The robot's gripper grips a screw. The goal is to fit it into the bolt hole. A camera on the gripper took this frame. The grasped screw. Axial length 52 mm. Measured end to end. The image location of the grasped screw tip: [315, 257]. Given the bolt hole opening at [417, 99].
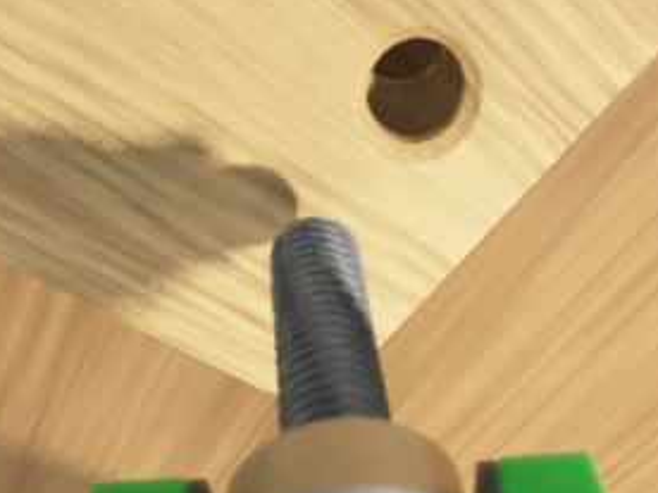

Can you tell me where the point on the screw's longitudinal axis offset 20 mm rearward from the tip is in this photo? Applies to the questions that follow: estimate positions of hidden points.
[327, 357]
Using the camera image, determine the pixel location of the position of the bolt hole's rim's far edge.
[421, 149]
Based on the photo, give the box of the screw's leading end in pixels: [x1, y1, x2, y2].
[270, 215, 360, 296]
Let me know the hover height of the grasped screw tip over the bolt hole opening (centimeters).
1.31
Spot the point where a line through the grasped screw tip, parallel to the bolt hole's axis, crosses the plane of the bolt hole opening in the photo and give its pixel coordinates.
[311, 201]
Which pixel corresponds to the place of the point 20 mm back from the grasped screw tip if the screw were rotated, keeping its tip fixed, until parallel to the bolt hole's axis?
[322, 362]
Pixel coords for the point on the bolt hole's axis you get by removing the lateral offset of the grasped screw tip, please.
[429, 153]
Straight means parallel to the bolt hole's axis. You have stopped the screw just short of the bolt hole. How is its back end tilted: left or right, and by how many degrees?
Right, 2°
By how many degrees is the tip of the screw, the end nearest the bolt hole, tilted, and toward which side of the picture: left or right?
2° to the left
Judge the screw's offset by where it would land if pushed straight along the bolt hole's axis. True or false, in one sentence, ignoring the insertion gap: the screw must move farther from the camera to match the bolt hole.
False, it must not move farther from the camera.
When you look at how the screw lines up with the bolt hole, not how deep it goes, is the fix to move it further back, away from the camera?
No
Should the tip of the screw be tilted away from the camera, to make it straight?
No
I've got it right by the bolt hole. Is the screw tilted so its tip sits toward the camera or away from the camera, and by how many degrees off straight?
Tip away from the camera, 2°
